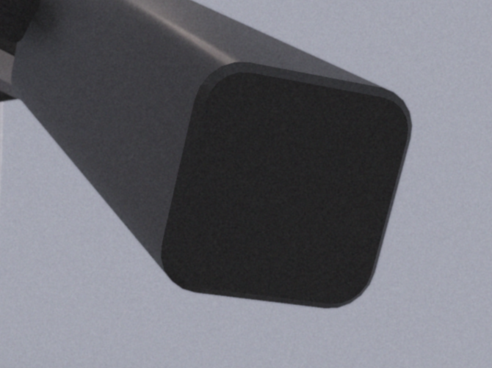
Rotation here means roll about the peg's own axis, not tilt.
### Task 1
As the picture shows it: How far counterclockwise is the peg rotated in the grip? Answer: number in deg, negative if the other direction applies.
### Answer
16
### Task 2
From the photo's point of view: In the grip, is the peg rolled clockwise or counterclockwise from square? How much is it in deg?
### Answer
16° counterclockwise
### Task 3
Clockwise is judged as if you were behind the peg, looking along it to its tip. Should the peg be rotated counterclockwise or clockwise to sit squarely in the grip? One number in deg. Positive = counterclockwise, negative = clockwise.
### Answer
16
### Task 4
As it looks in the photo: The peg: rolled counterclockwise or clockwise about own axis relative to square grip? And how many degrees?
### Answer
16° counterclockwise
